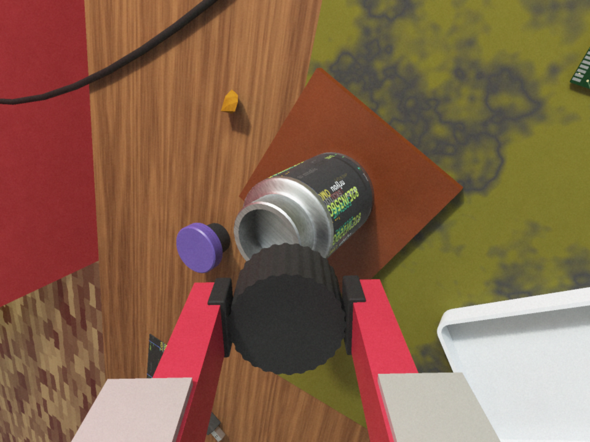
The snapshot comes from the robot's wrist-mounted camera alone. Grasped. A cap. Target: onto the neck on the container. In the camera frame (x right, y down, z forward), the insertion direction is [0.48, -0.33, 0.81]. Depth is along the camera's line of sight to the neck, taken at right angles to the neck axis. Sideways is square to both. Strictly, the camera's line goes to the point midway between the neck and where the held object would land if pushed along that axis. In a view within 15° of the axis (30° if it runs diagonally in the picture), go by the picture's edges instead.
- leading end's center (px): (287, 289)
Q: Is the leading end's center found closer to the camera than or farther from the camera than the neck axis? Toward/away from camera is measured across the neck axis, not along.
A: closer
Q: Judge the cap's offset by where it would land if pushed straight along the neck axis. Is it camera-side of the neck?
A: Yes.
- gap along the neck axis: 18.8 mm
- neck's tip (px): (265, 240)
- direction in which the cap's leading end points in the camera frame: [-0.01, -0.35, 0.94]
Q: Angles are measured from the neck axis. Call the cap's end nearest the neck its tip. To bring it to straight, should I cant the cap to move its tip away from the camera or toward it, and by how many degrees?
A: Tip toward the camera, 22.9°
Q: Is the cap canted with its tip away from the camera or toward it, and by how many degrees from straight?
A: Tip away from the camera, 22.9°
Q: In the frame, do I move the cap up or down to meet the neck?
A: up
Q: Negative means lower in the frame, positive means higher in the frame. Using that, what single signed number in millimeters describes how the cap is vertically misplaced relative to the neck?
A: -24.8 mm
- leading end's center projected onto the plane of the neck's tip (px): (306, 271)
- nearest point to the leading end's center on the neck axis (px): (243, 255)
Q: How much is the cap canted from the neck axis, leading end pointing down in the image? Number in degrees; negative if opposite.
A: -18.9
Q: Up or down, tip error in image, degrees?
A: Up 18.9°
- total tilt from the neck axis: 29.4°
